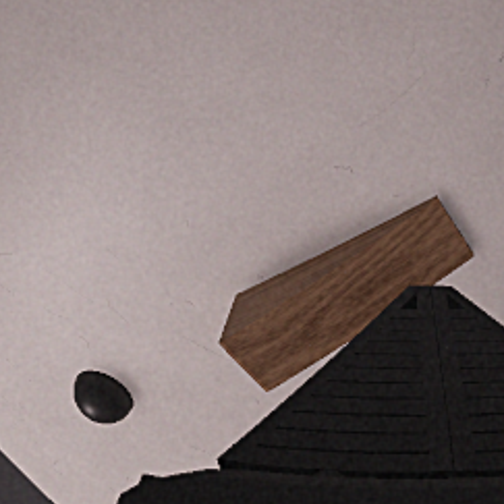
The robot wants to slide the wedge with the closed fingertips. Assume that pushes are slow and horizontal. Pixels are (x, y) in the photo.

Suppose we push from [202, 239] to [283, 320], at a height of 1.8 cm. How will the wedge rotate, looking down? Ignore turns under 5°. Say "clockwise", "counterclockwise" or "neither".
counterclockwise
